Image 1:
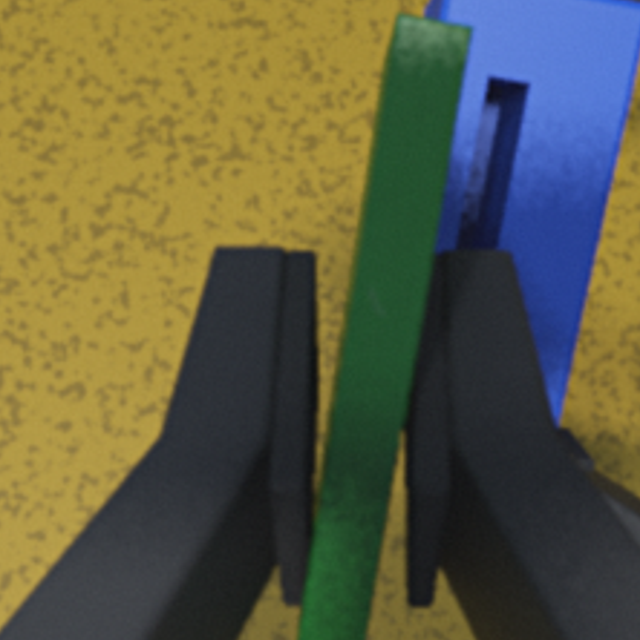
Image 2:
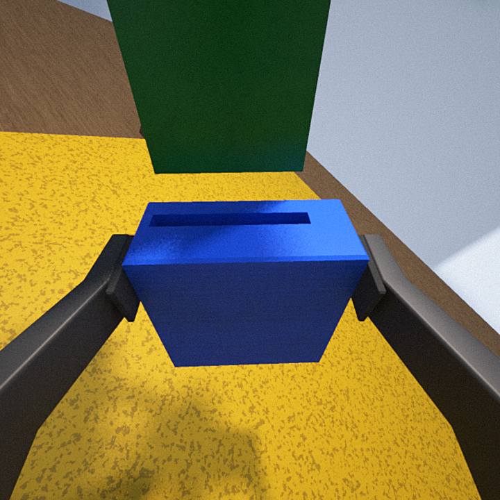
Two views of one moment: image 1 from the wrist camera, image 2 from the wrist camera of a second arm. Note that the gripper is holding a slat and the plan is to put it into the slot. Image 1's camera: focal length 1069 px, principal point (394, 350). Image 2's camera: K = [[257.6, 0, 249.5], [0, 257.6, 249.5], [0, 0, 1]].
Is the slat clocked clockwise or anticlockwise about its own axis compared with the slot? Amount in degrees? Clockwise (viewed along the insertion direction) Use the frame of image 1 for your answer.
1° anticlockwise
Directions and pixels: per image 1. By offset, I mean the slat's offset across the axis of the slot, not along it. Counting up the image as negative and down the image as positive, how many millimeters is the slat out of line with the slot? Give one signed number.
-3 mm
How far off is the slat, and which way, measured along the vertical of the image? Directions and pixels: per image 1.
3 mm toward the top
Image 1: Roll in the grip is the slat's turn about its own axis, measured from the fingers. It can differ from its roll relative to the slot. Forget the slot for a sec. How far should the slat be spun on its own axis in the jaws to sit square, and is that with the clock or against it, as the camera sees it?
8 degrees against the clock
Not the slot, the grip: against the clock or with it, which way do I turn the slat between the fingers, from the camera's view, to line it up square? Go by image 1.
against
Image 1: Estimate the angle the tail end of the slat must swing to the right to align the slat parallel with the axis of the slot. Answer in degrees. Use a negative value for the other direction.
0
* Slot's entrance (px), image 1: (475, 252)
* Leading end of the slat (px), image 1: (371, 244)
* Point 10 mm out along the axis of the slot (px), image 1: (481, 262)
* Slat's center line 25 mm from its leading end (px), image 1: (371, 270)
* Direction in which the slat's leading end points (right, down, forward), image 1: [-0.02, -0.23, 0.97]
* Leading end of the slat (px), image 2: (229, 169)
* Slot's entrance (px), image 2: (230, 219)
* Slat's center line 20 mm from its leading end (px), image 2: (226, 108)
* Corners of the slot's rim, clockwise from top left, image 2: (153, 214), (307, 212), (311, 223), (148, 226)
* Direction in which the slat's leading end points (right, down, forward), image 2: [-0.01, 0.71, 0.71]
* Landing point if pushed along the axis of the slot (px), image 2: (230, 192)
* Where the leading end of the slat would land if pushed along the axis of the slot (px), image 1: (371, 236)
